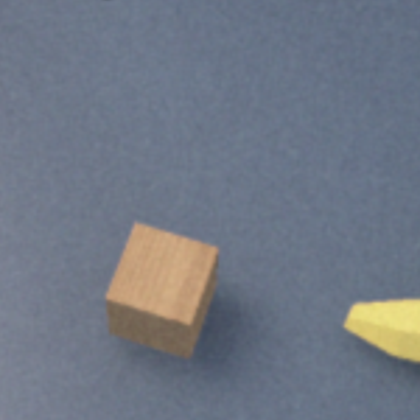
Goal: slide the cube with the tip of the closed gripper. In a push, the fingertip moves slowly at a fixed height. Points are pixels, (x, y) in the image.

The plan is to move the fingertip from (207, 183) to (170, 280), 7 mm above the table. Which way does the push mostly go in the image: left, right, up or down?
down

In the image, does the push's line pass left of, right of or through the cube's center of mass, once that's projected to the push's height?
Through it

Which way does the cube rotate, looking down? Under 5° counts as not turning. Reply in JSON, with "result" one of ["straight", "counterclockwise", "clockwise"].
{"result": "straight"}
